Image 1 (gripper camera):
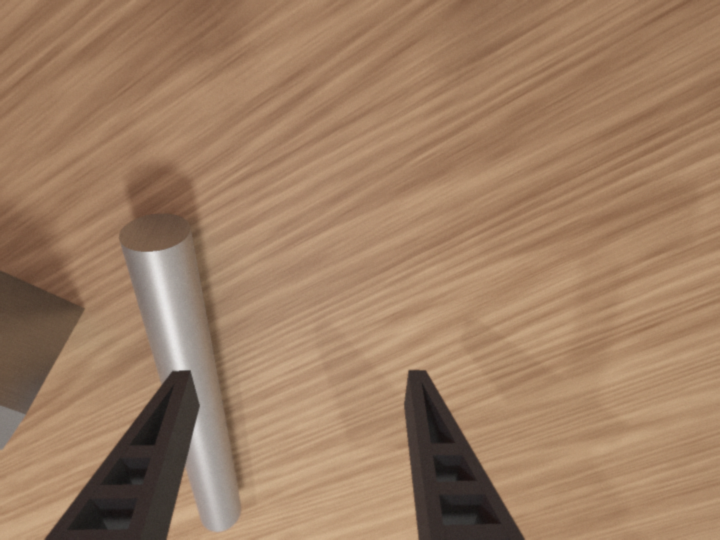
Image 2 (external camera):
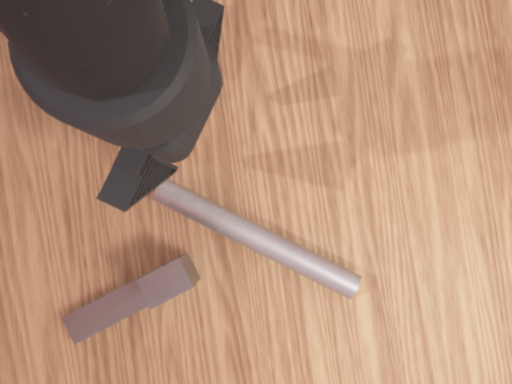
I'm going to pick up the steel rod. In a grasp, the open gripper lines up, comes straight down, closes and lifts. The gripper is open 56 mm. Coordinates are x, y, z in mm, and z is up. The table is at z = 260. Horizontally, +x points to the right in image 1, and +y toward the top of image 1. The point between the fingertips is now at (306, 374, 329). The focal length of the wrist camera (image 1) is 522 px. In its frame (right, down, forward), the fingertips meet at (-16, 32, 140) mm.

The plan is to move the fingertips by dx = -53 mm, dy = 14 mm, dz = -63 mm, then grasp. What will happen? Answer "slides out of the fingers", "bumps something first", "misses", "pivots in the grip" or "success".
pivots in the grip
